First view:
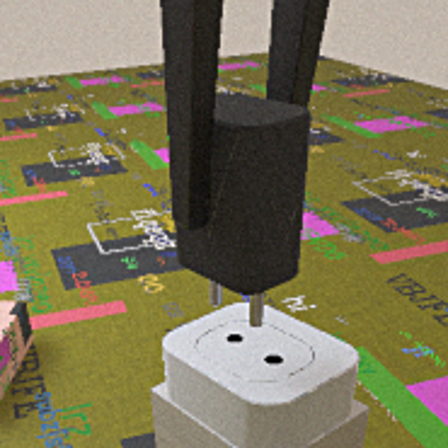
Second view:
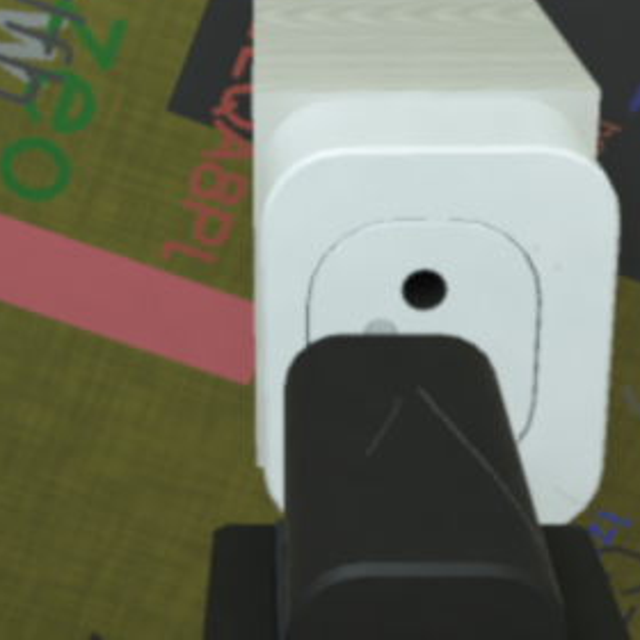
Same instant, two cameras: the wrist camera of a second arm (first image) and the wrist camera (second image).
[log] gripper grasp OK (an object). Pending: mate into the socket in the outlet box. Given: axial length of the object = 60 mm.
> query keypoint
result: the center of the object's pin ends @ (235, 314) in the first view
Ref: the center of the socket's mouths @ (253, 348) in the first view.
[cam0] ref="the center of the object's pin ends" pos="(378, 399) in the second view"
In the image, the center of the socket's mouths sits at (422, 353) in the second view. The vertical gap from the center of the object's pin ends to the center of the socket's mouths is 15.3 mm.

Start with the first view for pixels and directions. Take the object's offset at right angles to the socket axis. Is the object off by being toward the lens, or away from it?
Toward the lens, 4.0 mm.
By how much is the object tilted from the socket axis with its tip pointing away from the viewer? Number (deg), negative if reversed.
1
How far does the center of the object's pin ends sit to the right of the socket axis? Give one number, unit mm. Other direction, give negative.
-6.3
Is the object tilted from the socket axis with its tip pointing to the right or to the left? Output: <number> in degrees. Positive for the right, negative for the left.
0
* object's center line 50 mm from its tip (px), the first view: (237, 148)
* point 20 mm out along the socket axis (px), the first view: (255, 294)
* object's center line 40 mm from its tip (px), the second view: (404, 597)
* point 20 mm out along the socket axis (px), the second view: (439, 427)
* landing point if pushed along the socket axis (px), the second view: (369, 343)
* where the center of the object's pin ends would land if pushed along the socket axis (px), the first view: (235, 355)
